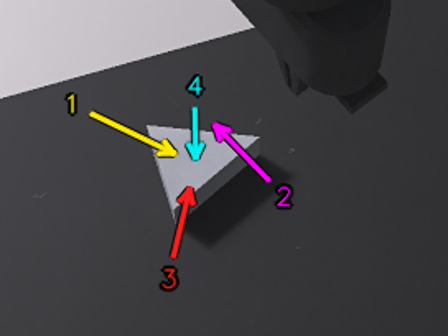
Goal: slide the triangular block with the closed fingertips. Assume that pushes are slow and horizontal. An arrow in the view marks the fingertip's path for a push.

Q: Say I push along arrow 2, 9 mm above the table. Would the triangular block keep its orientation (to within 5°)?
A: No
